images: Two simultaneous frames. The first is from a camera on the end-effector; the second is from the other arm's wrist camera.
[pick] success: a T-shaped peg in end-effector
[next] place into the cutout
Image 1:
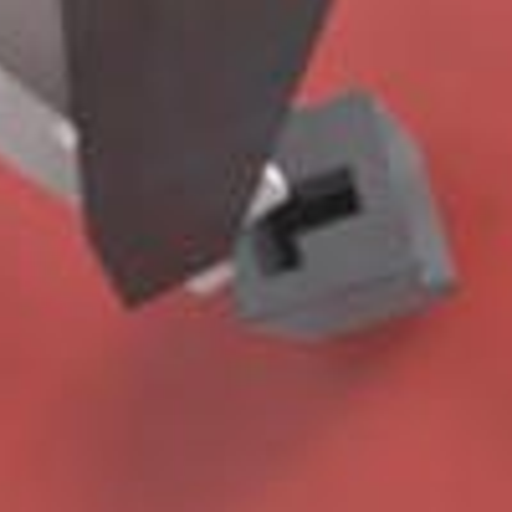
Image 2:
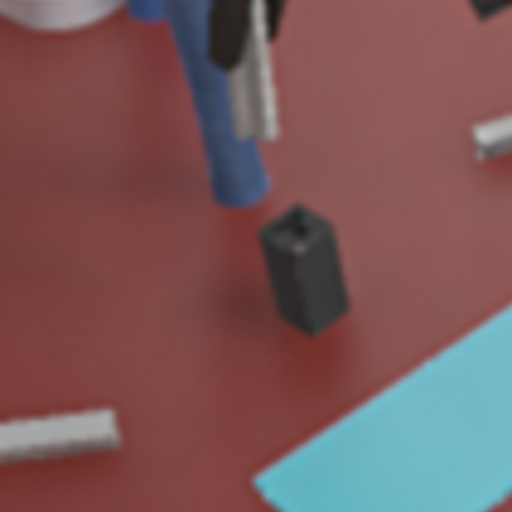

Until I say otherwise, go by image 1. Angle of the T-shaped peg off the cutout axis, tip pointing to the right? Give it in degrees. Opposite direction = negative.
2
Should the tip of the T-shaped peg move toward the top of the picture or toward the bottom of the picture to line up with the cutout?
Up
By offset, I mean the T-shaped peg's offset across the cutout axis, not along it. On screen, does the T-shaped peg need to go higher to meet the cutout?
Yes
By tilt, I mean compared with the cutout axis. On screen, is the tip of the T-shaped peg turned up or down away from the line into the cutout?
down
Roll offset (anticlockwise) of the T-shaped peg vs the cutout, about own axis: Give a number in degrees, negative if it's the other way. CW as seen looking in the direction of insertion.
14
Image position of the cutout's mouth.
(301, 206)
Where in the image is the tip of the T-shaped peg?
(225, 210)
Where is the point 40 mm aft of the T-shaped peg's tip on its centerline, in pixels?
(31, 41)
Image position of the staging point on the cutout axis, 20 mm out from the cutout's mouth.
(250, 176)
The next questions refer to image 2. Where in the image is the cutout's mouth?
(294, 227)
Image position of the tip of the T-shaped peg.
(260, 134)
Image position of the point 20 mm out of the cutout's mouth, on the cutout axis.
(279, 161)
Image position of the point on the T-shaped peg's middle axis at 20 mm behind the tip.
(250, 57)
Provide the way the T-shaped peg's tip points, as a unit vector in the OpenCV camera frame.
[0.02, 0.80, 0.60]
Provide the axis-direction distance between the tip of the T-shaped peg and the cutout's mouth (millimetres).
29 mm
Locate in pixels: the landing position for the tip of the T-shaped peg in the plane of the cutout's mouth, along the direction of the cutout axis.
(283, 232)
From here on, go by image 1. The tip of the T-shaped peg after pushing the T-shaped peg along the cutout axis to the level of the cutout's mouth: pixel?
(304, 249)
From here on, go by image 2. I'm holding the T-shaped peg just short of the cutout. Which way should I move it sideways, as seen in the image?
Right.
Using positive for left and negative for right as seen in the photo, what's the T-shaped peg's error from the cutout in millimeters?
+3 mm
